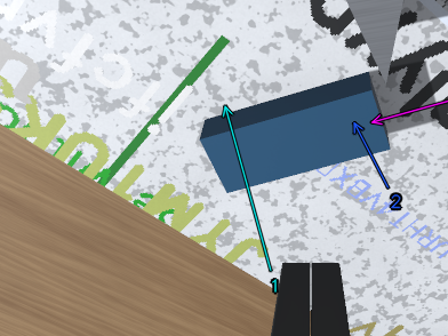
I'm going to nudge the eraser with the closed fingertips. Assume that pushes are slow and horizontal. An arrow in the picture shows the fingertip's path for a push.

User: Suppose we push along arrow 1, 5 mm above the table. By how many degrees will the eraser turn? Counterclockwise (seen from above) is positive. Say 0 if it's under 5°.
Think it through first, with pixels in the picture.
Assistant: The push goes from [270, 270] to [225, 106].
In the picture, it goes mostly up.
The center of mass is at [295, 134].
The push's line passes left of the center of mass.
Pushing up, left of the center of mass, turns it clockwise.
Answer: -55
